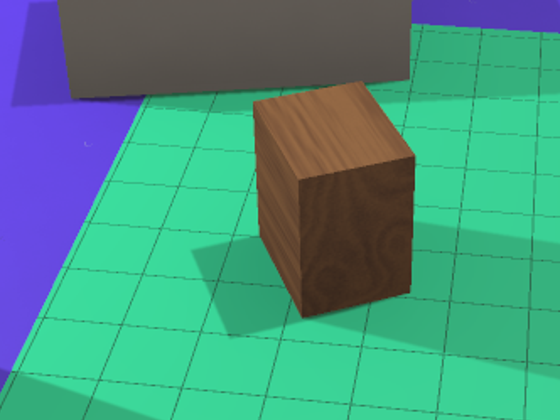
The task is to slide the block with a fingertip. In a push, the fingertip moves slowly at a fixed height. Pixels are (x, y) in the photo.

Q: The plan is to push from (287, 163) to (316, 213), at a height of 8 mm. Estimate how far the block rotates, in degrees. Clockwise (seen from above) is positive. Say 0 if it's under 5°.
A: 0

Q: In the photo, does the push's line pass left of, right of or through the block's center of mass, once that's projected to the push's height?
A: Through it

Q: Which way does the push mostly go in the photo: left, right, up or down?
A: down
